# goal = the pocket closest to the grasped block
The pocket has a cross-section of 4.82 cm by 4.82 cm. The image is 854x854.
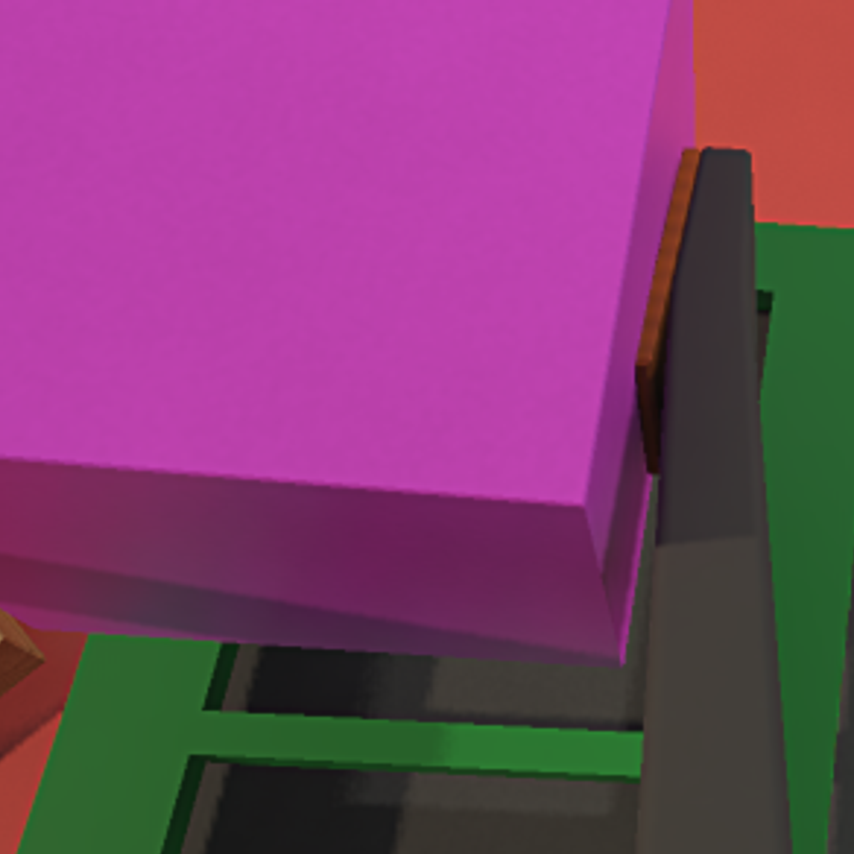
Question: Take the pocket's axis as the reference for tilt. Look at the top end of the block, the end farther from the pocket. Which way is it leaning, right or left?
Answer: Right
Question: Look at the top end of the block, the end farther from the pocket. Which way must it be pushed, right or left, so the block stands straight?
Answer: Left
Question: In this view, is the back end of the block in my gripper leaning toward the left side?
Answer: No
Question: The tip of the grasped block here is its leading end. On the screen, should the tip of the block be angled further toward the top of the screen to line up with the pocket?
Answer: No
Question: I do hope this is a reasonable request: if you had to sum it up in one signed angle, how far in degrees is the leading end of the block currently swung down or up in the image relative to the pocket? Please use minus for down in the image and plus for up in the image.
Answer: +2°
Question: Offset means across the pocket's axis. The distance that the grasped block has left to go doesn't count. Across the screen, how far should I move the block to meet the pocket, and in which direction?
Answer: 5 mm to the right
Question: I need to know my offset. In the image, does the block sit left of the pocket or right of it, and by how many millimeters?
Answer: Left of it, 5 mm
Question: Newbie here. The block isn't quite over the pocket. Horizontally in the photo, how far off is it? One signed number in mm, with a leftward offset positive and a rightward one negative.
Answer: +5 mm
